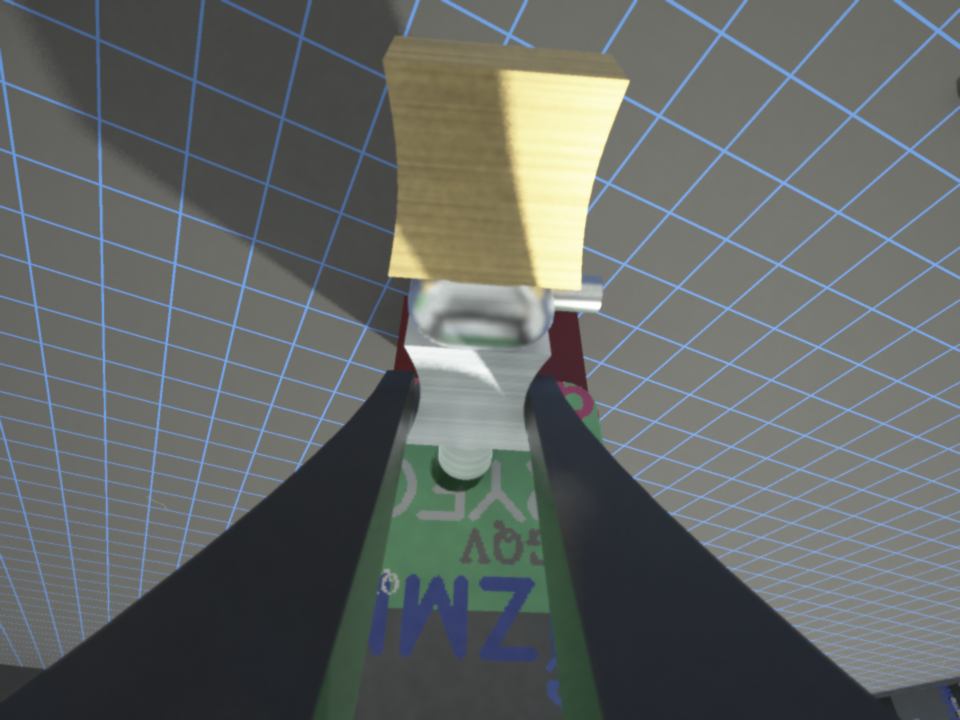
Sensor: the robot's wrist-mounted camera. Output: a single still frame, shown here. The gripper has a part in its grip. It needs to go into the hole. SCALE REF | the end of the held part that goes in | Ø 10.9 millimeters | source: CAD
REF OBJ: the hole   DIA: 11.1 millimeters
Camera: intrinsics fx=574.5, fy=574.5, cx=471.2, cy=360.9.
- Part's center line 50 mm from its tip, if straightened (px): (469,273)
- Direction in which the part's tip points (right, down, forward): [-0.07, 0.75, 0.65]
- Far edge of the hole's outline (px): (458,444)
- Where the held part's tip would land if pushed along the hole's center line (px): (464,466)
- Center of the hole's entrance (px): (457,466)
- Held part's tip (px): (464,459)

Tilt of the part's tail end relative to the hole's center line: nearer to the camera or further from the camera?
Further
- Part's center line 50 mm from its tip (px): (486,244)

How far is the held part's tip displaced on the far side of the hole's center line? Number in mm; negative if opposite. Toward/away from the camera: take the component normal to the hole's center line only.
0
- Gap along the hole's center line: 3 mm
